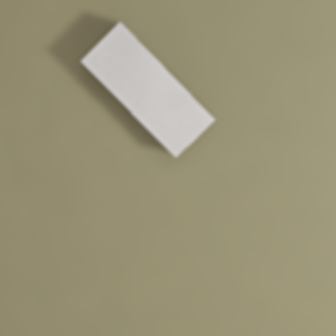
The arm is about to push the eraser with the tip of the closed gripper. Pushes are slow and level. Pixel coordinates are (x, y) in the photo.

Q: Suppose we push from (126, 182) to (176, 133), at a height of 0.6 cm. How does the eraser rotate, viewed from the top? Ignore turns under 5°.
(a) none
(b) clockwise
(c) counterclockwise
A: c
